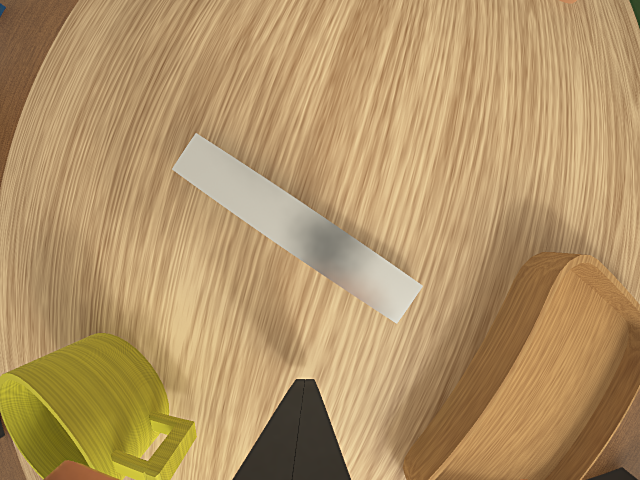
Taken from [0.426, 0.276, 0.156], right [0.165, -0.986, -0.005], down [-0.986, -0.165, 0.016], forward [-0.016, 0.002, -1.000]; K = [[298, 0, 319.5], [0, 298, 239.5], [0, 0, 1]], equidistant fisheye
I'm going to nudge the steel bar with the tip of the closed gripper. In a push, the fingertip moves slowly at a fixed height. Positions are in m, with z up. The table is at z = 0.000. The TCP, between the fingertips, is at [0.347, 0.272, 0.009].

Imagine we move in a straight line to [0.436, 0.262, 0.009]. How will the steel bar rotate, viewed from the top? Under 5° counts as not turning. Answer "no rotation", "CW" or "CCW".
CCW

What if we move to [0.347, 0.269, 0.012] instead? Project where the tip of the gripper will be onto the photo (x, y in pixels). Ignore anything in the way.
[310, 386]

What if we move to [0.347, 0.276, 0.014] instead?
[297, 385]

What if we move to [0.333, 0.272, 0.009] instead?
[301, 403]

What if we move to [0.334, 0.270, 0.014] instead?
[304, 407]

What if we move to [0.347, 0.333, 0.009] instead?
[197, 359]

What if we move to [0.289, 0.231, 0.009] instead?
[356, 465]
